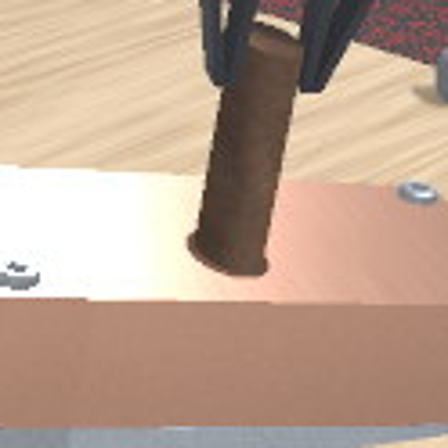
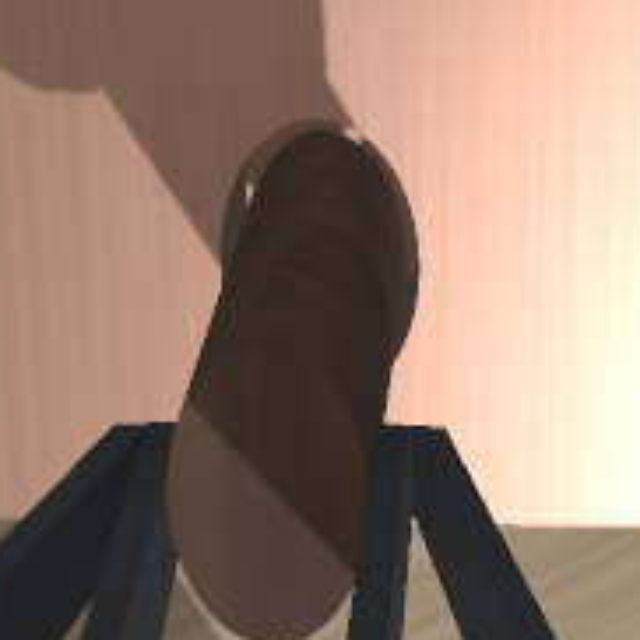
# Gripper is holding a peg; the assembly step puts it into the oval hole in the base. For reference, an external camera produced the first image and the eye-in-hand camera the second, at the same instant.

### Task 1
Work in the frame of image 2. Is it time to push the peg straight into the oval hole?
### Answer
Yes. It's lined up and straight, so push it straight in.
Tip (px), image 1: (228, 251)
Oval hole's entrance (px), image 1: (227, 253)
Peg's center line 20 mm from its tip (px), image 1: (251, 128)
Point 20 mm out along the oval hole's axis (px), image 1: (250, 130)
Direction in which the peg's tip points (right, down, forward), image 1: [-0.21, 0.92, 0.33]
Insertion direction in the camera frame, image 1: [-0.21, 0.92, 0.33]
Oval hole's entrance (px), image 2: (319, 265)
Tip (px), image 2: (325, 258)
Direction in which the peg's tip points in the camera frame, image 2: [0.01, -0.41, 0.91]
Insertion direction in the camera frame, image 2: [0.01, -0.41, 0.91]
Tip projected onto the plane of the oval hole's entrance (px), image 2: (325, 257)
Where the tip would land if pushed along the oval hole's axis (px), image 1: (228, 252)

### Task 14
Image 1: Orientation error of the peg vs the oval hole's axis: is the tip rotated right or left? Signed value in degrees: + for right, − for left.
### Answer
0
